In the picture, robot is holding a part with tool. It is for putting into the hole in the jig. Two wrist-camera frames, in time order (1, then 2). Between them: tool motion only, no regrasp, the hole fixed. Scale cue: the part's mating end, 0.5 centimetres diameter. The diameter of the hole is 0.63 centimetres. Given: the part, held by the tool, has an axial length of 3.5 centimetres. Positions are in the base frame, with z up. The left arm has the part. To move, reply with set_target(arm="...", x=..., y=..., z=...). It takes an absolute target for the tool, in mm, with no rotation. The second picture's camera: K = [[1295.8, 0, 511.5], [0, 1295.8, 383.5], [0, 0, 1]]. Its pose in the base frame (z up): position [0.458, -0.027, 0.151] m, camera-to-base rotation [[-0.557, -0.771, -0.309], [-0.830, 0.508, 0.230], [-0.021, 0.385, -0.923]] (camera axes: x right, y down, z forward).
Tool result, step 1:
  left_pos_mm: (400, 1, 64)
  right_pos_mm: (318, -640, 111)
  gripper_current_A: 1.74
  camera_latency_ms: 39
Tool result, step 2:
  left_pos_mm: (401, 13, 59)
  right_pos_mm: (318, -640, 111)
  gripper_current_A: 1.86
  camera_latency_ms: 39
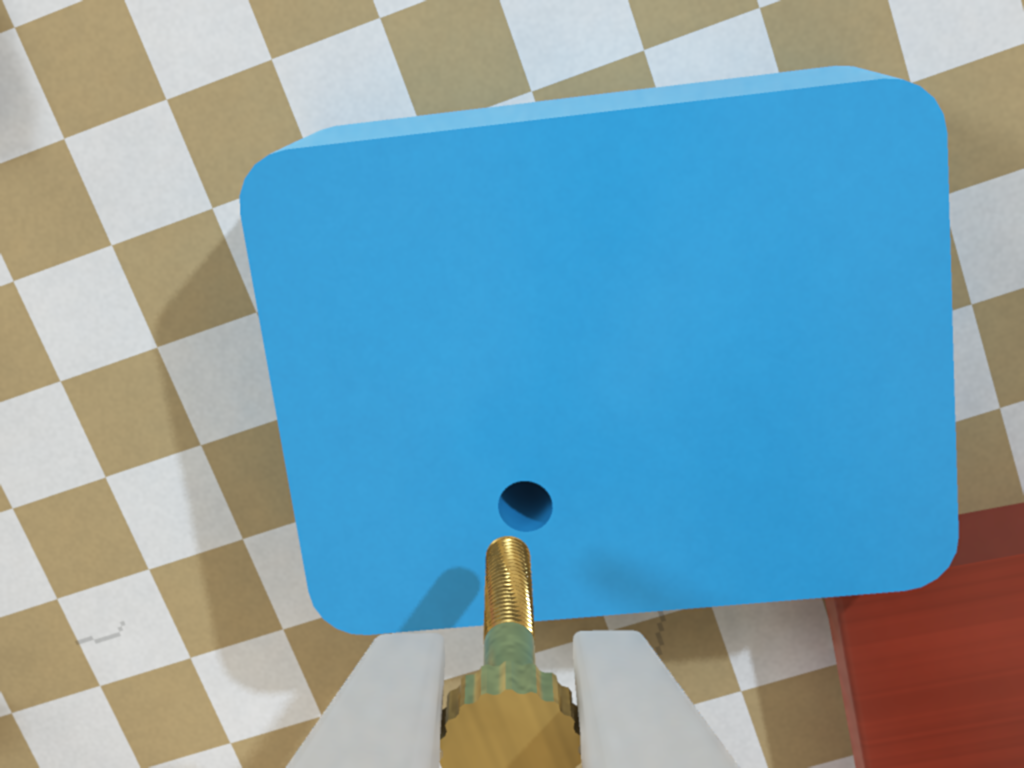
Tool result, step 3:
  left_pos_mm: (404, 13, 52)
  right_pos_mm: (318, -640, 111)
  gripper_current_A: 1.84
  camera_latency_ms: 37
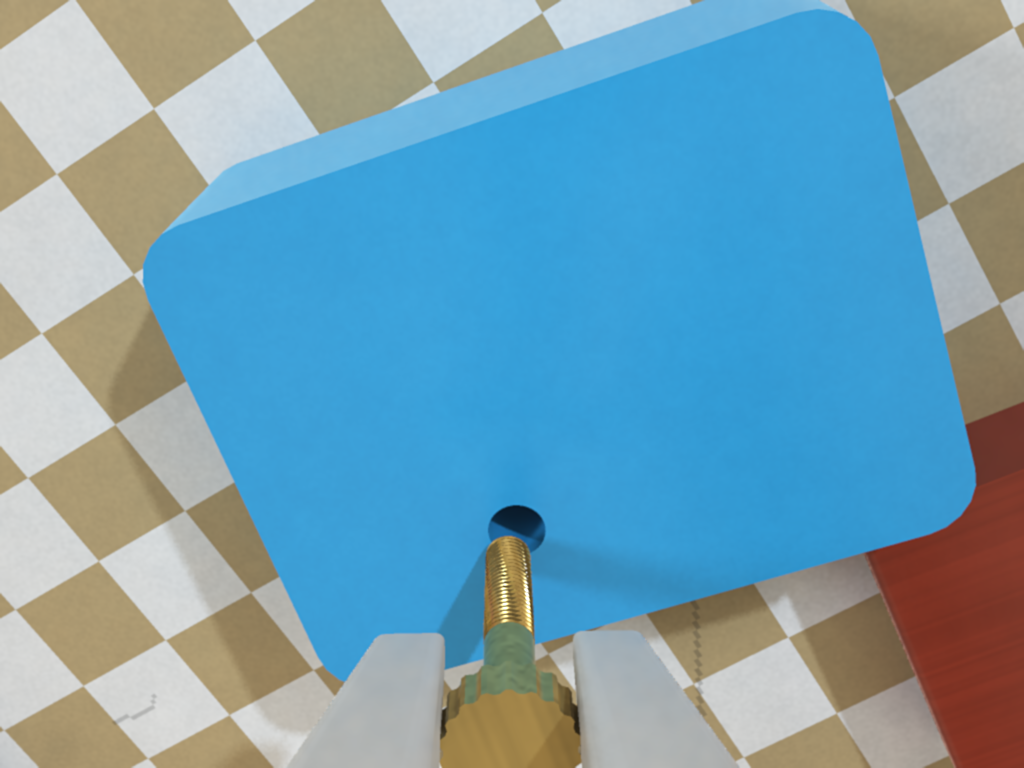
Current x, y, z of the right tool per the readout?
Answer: (318, -640, 111)
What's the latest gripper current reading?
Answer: 1.84 A
